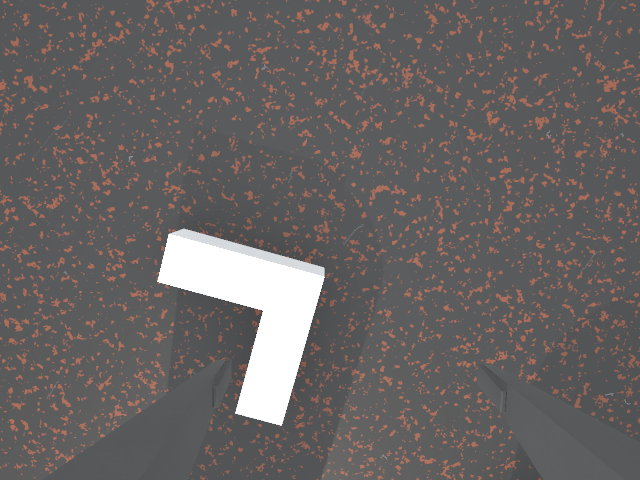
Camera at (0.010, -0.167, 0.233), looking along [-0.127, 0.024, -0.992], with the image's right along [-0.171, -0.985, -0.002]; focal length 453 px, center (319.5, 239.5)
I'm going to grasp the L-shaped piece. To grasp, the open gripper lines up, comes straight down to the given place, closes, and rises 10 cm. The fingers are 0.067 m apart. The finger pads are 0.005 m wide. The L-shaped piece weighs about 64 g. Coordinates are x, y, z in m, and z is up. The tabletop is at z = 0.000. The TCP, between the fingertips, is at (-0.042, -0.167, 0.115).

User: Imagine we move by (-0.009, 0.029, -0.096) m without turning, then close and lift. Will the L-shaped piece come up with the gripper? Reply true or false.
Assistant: true

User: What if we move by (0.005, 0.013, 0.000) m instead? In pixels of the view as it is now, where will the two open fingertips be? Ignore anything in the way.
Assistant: (180, 360) and (425, 364)

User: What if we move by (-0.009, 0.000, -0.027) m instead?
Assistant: (252, 361) and (452, 364)

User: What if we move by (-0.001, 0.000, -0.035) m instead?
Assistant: (252, 330) and (442, 333)

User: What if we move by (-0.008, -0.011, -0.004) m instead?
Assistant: (276, 382) and (512, 387)
